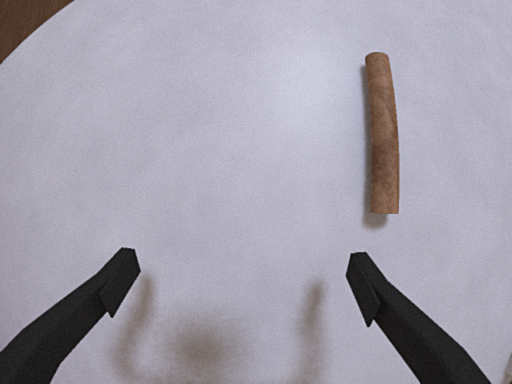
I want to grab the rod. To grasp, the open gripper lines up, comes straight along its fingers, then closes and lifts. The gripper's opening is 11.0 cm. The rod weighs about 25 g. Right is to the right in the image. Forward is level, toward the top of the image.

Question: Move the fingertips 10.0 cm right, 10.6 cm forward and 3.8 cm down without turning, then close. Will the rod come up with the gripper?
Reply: Yes.
